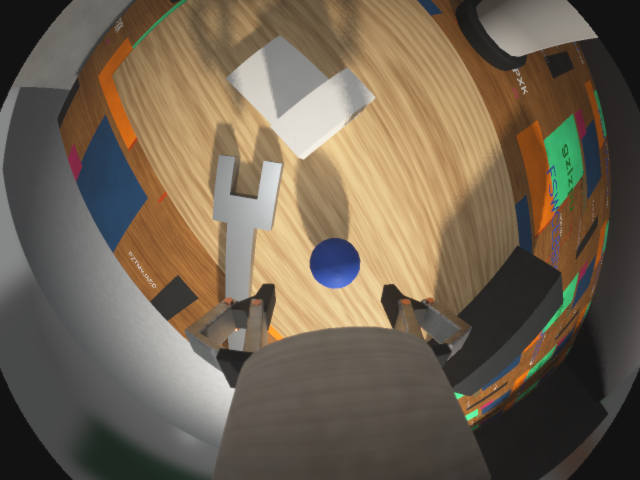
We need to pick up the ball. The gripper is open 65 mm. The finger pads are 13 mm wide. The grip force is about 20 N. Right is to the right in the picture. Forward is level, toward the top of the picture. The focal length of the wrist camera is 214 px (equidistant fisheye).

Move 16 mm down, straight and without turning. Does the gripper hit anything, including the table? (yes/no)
no

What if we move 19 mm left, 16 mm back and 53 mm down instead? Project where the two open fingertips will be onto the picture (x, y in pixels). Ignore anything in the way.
[265, 272] and [341, 274]

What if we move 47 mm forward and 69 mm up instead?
[207, 292] and [473, 290]

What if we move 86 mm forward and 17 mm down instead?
[271, 142] and [385, 147]

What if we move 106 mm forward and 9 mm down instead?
[268, 104] and [390, 110]
